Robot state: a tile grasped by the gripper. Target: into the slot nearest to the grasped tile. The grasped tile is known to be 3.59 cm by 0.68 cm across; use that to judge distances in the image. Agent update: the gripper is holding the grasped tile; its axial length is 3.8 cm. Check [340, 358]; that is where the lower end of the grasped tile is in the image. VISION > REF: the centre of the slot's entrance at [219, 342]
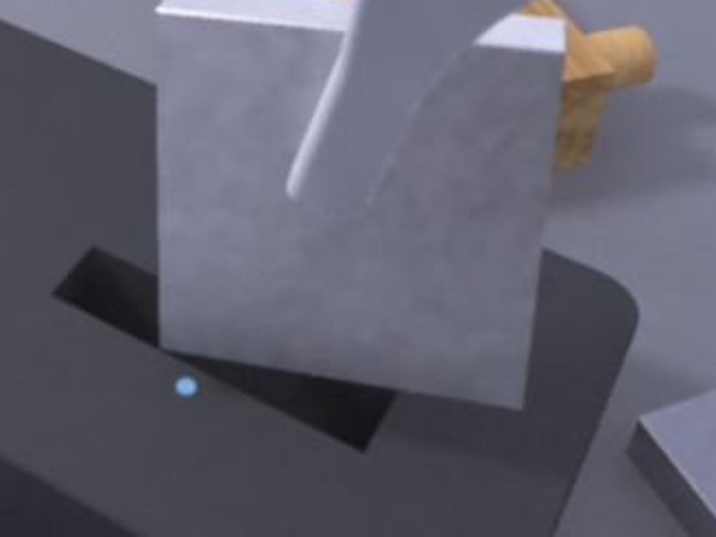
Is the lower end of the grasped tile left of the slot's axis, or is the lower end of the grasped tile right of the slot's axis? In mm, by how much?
right, 12.7 mm

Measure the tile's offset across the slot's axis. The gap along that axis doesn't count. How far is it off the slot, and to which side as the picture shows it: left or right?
12.7 mm to the right

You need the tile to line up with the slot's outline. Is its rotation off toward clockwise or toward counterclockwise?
It's off toward counterclockwise.

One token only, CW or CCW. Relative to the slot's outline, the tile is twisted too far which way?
CCW

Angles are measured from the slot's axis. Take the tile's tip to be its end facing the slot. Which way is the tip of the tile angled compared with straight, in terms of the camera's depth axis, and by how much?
Toward the camera, 12°

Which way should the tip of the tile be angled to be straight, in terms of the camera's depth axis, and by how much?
Away from the camera, 12°

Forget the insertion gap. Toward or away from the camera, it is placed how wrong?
Too much toward the camera

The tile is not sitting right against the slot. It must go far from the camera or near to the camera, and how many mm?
Far from the camera, by 4.6 mm.

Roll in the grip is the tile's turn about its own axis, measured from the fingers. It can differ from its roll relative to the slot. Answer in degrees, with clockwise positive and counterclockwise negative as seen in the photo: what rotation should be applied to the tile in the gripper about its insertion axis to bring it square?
+2°

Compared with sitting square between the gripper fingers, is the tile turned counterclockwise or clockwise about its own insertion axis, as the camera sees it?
Counterclockwise

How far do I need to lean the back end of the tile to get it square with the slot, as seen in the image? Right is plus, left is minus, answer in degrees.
6°

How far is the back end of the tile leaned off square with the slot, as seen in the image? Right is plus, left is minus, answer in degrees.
-6°
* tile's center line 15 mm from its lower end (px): [346, 233]
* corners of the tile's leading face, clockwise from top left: [177, 310], [524, 367], [521, 411], [160, 349]
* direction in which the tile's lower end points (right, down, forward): [0.02, 0.91, 0.42]
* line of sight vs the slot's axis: 39°
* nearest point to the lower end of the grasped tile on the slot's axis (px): [223, 301]
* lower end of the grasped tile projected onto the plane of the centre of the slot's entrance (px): [332, 398]
